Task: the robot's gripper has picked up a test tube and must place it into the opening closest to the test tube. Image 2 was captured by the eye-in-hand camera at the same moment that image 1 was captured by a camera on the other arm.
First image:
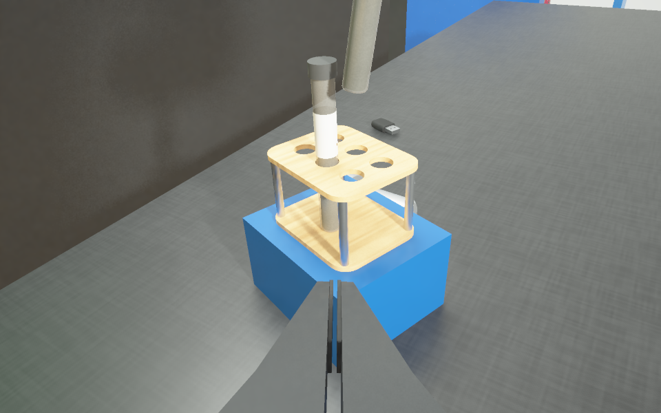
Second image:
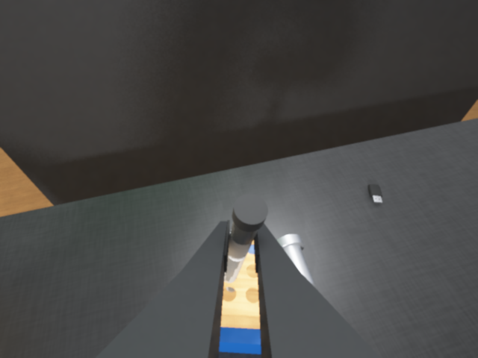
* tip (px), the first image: (354, 89)
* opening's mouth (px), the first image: (351, 175)
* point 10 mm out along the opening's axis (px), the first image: (351, 158)
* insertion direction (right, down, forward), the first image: [0.04, 0.84, 0.55]
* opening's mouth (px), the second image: (228, 293)
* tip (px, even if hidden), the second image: (228, 274)
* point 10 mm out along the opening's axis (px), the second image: (228, 289)
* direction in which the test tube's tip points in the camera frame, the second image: [-0.12, 0.57, 0.81]
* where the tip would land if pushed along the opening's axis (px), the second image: (230, 295)
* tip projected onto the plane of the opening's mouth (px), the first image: (355, 175)
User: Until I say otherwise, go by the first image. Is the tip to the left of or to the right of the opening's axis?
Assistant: right
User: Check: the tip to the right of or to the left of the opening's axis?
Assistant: right
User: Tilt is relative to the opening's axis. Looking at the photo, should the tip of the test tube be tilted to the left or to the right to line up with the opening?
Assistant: To the right.
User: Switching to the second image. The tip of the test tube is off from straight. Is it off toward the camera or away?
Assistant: away
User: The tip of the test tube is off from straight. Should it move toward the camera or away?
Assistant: toward
